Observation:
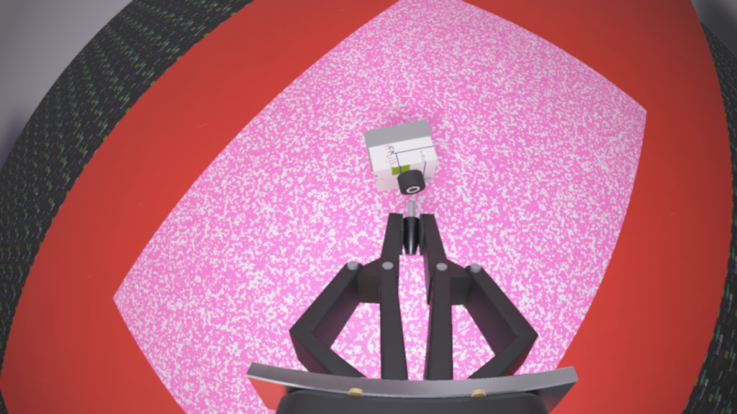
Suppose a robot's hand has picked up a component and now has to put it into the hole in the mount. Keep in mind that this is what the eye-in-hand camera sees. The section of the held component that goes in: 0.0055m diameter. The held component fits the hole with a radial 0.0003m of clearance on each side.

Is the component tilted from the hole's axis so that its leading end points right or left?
Right

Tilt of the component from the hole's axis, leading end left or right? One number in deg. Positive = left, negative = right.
-13

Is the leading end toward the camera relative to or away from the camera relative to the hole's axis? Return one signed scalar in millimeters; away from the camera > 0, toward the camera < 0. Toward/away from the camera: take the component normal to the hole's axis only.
-4.9

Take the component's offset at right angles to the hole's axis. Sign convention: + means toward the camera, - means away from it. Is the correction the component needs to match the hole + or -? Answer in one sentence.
The correction is -.
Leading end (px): (411,201)
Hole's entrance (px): (413,189)
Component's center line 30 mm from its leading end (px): (410,250)
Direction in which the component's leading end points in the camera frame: [0.05, -0.95, 0.32]
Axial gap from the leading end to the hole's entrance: 9.5 mm
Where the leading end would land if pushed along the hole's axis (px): (408,187)
